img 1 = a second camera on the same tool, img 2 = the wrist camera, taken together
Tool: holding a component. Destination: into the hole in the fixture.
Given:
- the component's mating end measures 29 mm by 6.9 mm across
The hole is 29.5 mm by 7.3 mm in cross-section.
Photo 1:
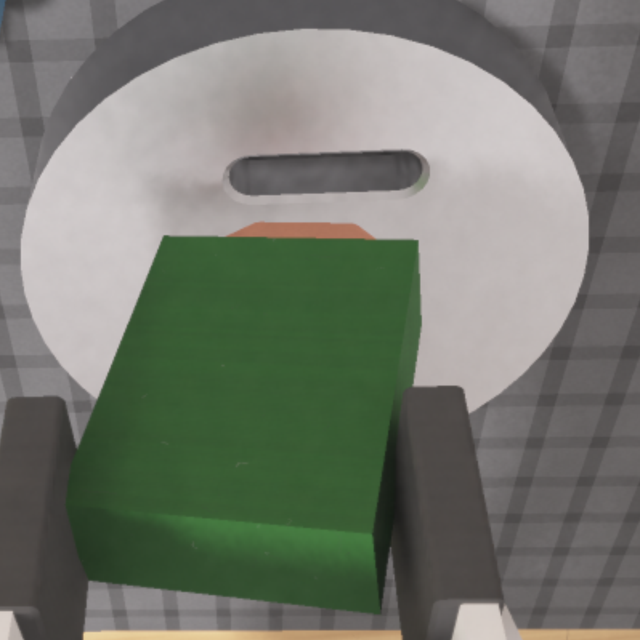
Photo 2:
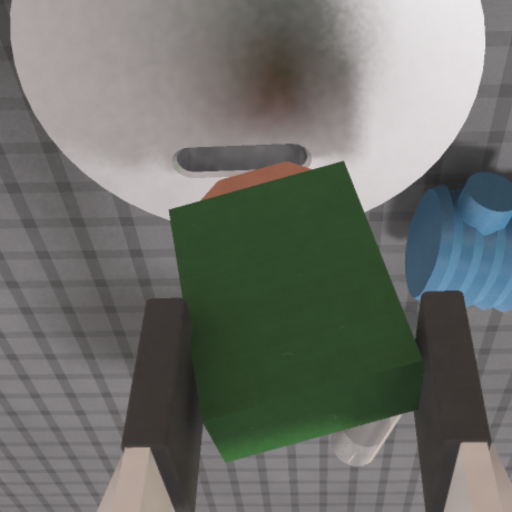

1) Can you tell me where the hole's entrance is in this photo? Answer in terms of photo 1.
(325, 177)

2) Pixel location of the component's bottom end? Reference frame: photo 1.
(305, 233)

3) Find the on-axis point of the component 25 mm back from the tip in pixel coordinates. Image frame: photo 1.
(273, 352)

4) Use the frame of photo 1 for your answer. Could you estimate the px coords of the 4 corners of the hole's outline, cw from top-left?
(229, 161), (424, 153), (419, 193), (231, 200)

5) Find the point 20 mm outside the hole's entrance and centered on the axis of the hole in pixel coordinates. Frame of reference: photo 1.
(334, 263)

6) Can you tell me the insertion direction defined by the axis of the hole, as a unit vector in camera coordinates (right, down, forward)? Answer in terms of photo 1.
[0.02, -0.72, 0.69]

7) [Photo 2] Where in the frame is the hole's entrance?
(241, 161)

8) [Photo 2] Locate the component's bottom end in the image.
(254, 177)

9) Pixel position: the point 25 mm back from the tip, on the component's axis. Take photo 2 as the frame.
(278, 264)

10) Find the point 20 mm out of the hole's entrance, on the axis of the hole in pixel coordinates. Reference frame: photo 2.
(237, 227)

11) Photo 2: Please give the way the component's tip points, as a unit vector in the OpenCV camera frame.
[-0.20, -0.75, 0.63]

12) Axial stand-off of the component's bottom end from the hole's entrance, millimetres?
9.0 mm

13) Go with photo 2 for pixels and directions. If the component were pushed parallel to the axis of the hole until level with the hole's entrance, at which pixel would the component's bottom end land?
(255, 149)

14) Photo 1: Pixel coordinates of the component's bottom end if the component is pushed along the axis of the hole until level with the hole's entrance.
(302, 196)

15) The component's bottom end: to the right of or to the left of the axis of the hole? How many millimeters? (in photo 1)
3.8 mm left

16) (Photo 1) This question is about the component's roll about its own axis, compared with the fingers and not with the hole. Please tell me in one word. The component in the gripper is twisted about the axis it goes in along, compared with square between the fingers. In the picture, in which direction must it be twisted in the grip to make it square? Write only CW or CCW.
CW

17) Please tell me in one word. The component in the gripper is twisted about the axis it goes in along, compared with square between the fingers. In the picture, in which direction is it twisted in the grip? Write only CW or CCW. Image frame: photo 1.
CCW

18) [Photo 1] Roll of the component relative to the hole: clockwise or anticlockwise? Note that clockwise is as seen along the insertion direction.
anticlockwise

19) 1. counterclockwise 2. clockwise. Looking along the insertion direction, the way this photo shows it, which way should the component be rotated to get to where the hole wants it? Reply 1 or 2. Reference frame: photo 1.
2

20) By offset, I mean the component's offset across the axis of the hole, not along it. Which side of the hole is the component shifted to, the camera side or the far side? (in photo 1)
The far side, 3.1 mm.

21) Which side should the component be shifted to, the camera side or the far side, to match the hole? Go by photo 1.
The camera side, 3.1 mm.

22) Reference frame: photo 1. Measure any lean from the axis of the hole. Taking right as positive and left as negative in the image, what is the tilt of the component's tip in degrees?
13°

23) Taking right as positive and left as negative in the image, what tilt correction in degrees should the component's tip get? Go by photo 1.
-13°

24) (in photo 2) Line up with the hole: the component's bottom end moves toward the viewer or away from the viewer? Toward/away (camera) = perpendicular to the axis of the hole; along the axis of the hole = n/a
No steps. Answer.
away

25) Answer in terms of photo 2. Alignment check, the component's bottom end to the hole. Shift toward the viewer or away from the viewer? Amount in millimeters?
3.9 mm away
